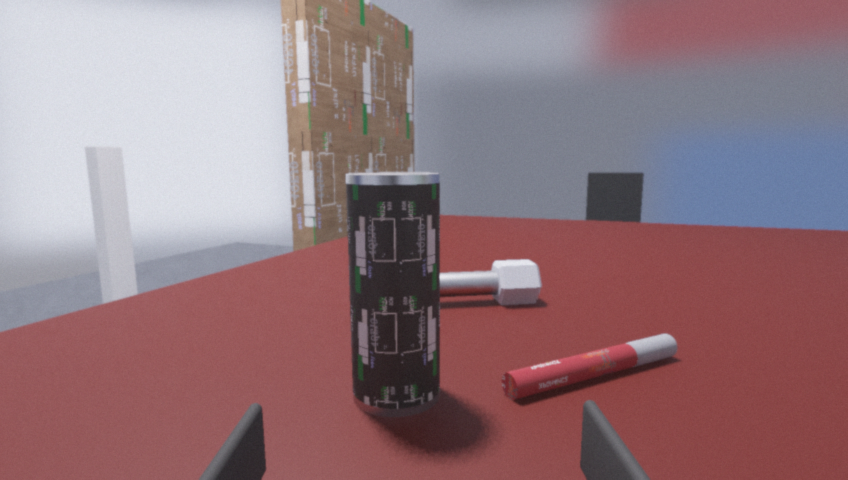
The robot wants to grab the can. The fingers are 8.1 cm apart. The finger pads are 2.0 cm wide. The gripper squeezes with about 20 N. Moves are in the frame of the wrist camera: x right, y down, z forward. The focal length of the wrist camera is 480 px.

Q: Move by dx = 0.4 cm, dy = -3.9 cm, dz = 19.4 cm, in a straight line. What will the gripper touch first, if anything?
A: The can

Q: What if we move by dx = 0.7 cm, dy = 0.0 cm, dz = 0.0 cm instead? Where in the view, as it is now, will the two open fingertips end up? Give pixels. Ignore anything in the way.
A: (293, 438) and (609, 435)

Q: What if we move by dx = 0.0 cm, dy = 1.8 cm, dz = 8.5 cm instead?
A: (330, 397) and (516, 395)

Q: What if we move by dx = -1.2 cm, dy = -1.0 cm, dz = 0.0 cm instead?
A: (218, 400) and (533, 397)
